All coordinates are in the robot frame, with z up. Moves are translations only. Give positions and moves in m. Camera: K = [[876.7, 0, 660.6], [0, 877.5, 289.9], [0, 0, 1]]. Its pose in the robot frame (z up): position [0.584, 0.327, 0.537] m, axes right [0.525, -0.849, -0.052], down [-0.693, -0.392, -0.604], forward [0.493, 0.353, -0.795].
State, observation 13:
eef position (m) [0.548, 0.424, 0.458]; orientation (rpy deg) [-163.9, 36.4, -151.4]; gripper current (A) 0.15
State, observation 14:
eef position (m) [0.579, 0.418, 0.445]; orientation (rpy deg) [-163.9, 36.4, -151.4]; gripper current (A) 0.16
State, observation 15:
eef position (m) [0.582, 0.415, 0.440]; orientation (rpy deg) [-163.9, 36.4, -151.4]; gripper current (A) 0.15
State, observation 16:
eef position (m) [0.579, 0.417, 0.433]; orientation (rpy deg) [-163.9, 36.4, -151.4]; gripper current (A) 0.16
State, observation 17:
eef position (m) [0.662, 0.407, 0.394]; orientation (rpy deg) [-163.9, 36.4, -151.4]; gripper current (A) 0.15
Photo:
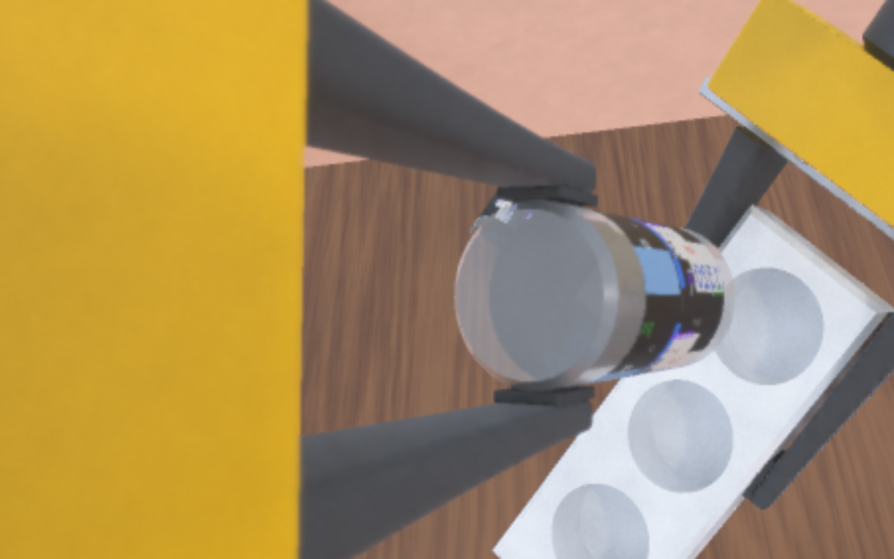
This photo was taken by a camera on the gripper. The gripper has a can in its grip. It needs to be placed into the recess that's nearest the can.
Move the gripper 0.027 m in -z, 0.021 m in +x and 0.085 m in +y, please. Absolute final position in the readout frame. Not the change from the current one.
[0.683, 0.492, 0.367]
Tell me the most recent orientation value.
[-163.9, 36.4, -151.4]
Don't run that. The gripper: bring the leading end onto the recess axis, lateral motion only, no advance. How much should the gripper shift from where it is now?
[-0.003, -0.011, -0.003]
